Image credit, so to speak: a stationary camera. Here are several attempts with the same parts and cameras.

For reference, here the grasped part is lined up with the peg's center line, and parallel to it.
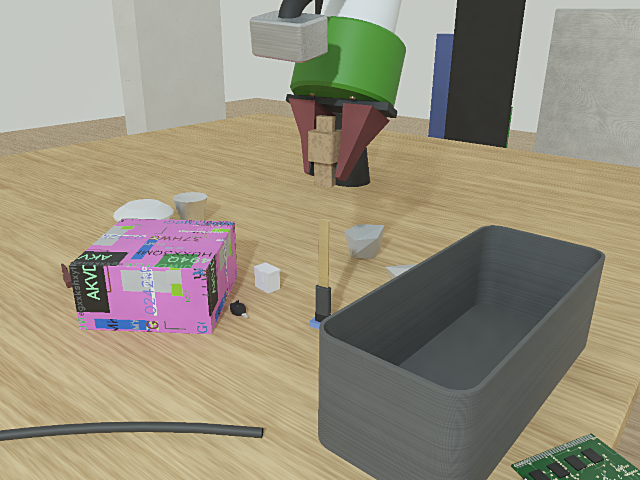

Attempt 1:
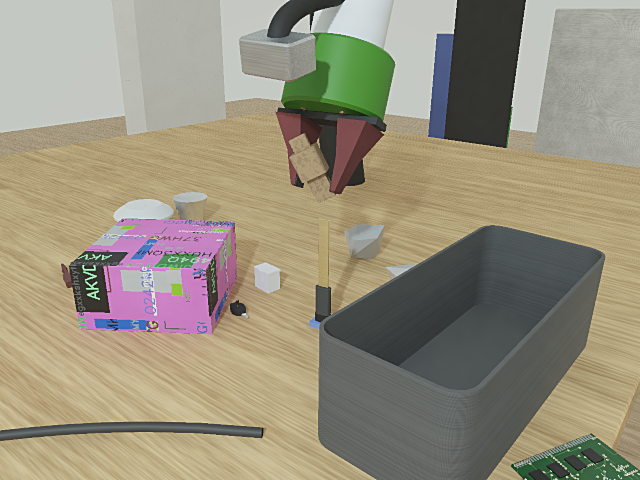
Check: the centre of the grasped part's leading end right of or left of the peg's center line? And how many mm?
2 mm right

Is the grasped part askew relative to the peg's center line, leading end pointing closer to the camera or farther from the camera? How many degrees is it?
7° closer

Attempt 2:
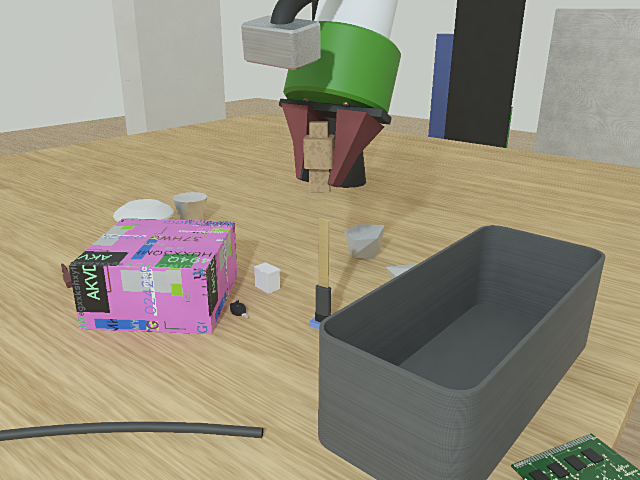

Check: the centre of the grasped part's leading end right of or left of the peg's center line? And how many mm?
3 mm left

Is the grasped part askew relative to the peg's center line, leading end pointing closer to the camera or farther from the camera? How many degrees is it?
1° closer

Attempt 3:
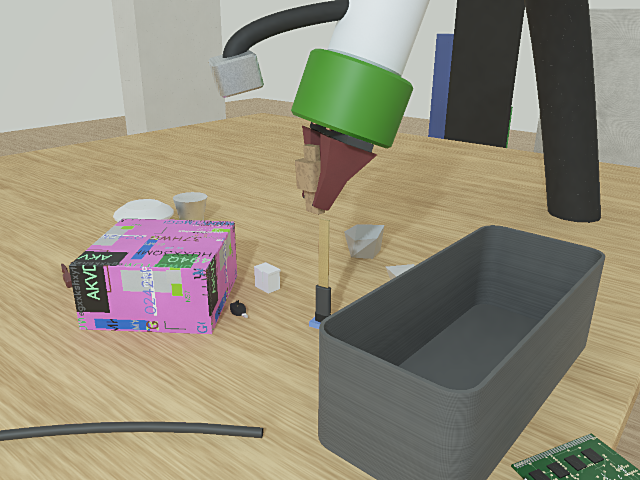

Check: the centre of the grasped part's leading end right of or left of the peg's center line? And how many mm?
7 mm left

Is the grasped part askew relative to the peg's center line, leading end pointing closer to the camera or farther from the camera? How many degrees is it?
1° closer

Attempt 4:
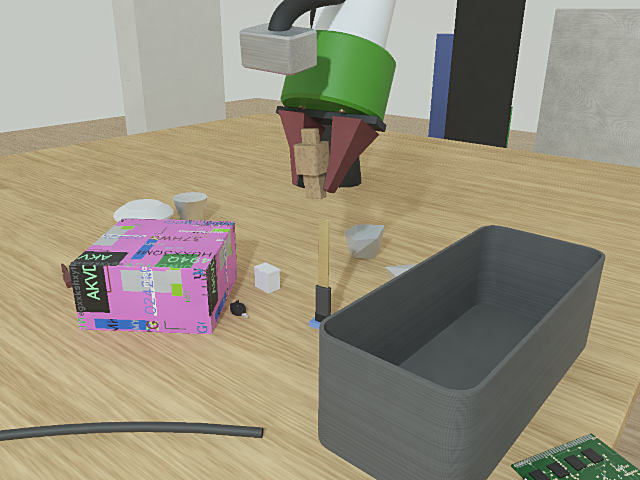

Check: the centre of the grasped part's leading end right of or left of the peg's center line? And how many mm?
7 mm left

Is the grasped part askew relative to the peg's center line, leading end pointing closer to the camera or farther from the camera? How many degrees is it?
3° closer

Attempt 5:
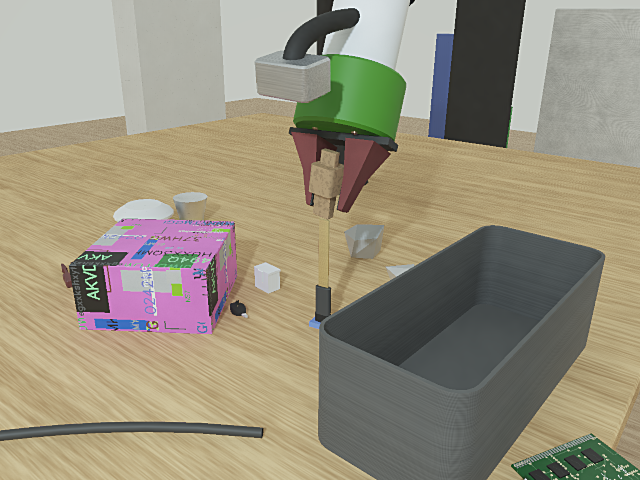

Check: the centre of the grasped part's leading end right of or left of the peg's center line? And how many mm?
1 mm left

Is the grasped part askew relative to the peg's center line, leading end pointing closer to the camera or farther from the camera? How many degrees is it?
3° farther

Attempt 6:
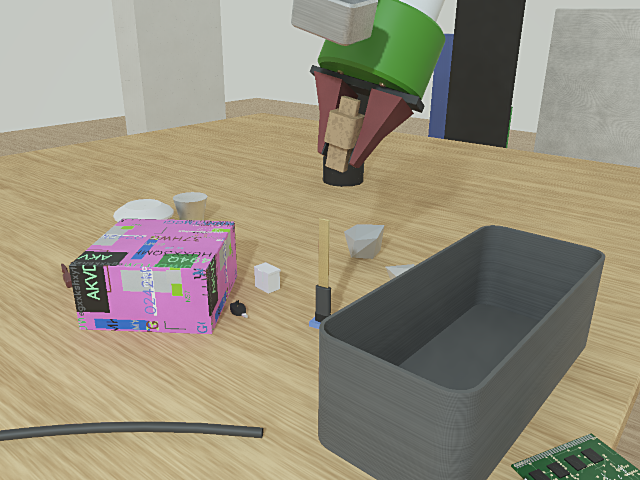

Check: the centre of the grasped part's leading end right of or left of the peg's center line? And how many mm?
8 mm right

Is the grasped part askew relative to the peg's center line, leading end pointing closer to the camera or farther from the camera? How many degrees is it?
5° farther

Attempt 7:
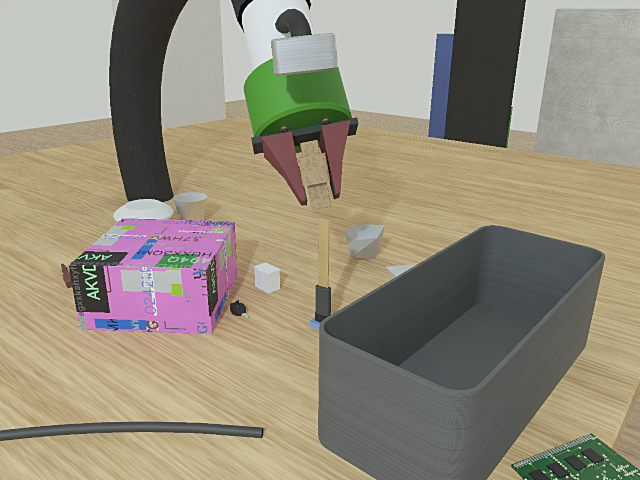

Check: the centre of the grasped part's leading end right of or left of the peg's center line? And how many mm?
2 mm left

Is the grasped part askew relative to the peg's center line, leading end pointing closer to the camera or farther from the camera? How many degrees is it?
12° closer
